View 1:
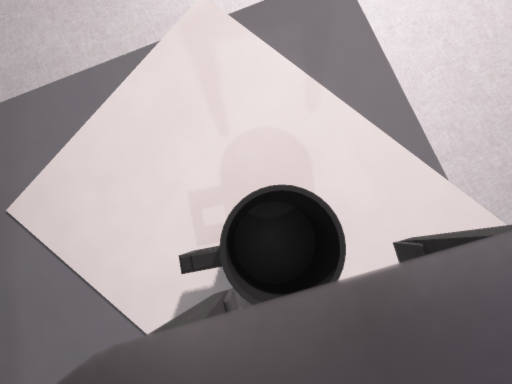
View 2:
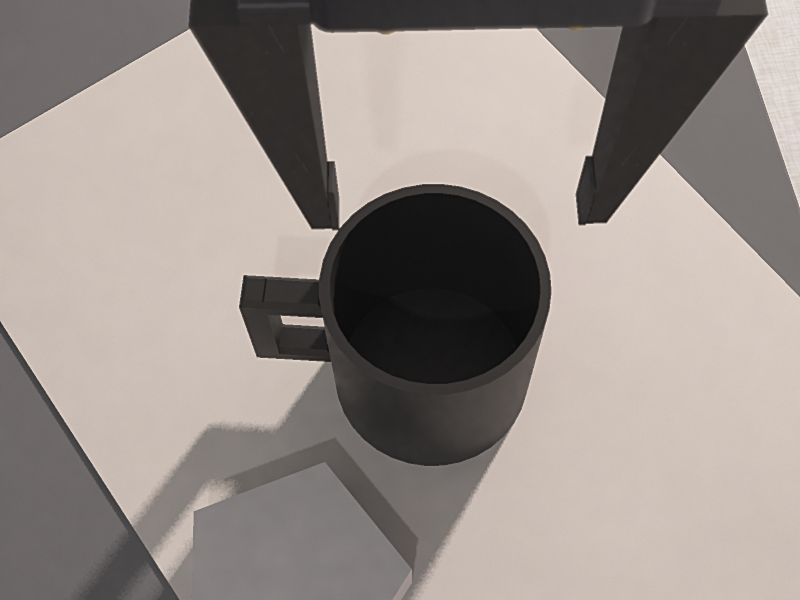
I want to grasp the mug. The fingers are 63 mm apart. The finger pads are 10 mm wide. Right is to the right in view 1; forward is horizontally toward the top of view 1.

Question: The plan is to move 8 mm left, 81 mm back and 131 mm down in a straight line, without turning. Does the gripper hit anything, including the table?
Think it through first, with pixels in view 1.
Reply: Path of the gripper's tip: [317, 277] to [274, 358]
Height above the table: 145 mm to 14 mm
After 142 mm, a finger hits the pentagonal block at [234, 374].
Answer: Yes.
